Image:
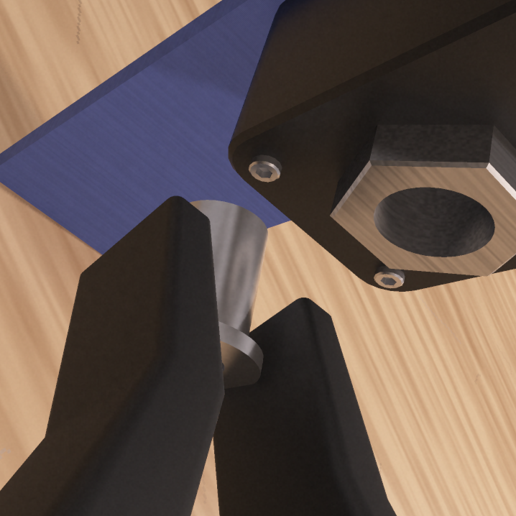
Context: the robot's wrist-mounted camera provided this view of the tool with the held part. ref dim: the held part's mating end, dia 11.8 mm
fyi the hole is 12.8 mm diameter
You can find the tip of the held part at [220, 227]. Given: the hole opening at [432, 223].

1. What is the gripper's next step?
Tilt the held part's rear end 5° left, pivoting on its tip. Shift the held part 23.5 mm right and 6.8 mm closer to the camera. Then push it straight in.
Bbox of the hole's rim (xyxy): [373, 187, 494, 257]
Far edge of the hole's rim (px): [418, 254]
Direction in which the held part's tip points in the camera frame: [0.24, -0.84, 0.49]
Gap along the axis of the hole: 2.8 mm
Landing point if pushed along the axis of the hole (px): [226, 210]
